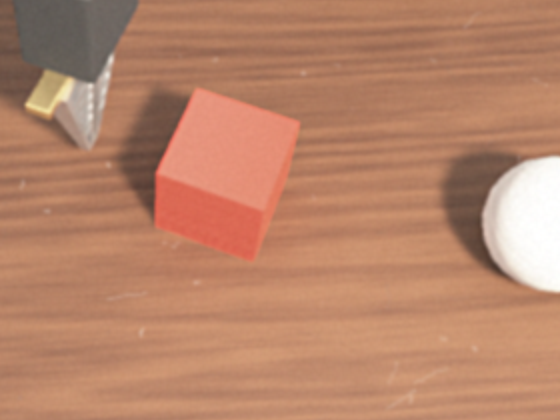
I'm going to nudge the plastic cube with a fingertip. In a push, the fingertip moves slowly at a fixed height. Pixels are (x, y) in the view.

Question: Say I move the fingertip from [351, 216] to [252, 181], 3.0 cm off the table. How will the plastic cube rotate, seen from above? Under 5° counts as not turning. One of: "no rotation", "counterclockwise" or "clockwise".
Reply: no rotation

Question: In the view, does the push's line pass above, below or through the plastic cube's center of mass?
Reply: Through it

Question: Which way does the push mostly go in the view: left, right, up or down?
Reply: left
